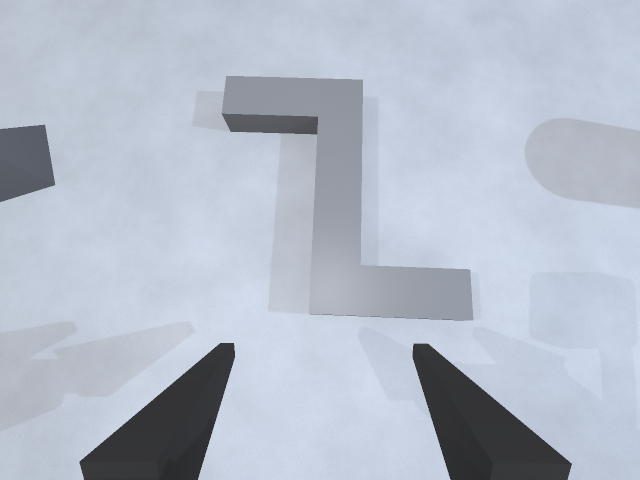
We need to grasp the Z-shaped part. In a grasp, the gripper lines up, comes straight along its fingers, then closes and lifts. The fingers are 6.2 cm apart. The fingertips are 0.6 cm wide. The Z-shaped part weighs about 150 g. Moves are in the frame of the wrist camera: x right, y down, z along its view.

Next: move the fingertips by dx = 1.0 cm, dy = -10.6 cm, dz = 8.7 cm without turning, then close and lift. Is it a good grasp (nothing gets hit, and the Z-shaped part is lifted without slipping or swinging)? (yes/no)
no

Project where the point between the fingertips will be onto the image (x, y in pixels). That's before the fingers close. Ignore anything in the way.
(338, 127)

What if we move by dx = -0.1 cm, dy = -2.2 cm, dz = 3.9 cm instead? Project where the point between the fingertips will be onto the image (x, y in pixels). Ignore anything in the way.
(320, 274)

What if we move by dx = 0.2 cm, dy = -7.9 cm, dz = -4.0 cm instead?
(333, 58)

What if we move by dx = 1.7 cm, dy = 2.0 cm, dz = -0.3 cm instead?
(373, 409)

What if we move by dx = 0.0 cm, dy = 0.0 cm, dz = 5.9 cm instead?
(322, 312)
